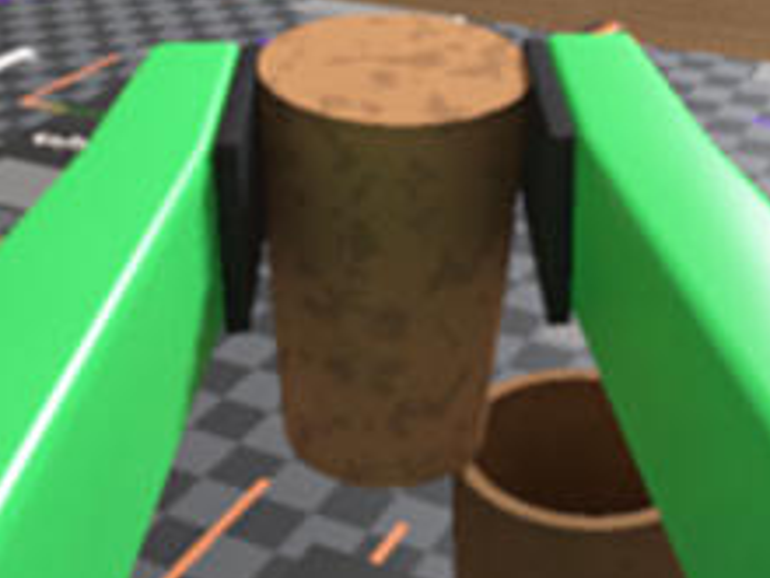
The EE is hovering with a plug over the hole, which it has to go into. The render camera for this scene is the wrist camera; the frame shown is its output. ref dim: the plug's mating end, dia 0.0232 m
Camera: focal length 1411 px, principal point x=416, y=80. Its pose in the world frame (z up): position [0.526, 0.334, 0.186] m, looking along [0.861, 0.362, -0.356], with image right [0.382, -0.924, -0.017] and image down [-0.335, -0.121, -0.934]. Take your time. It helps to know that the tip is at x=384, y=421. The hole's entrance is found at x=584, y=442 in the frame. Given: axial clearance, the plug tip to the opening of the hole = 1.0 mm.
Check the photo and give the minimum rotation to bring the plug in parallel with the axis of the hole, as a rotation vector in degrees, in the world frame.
[-4, 2, 0]

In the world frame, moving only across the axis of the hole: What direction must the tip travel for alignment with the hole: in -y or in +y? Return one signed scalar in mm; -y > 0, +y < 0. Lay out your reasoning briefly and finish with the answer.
Move right ≈ 20.0 mm, along [0.34, -0.94, 0.00]
Move away from the camera ≈ -1.7 mm, along [0.94, 0.34, 0.00]
y: 20.0 × -0.94 + -1.7 × 0.34 = -19.4 mm
Answer: 19.4

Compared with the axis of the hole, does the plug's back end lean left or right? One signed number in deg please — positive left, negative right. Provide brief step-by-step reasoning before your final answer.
Tip at x=384, y=421
30 mm back along its center line: x=392, y=157
If it were straight, that would be at x=376, y=149
The difference has a component of 17.7 px right
At about 10.74 px/mm, that's 17.7 / 10.74 = 1.6 mm
Its back end leans asin(1.6 / 30) = 3° that way, so its tip points left
Answer: -3

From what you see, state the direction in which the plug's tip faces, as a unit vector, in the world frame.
[0.04, 0.07, -1.00]

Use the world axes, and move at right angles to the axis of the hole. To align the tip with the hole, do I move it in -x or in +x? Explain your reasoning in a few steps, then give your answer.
Move right ≈ 20.0 mm, along [0.34, -0.94, 0.00]
Move away from the camera ≈ -1.7 mm, along [0.94, 0.34, 0.00]
x: 20.0 × 0.34 + -1.7 × 0.94 = 5.2 mm
Answer: +x

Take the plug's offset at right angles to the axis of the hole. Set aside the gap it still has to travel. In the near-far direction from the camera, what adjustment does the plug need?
Move it nearer the camera.

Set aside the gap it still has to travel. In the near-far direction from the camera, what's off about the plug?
It's too far from the camera.

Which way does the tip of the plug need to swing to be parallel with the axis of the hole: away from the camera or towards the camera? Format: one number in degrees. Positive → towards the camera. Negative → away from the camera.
3

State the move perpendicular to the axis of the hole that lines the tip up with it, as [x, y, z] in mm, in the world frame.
[5.2, -19.4, 0.0]
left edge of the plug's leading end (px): x=284, y=416
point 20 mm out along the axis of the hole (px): x=589, y=263
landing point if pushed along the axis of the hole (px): x=384, y=429
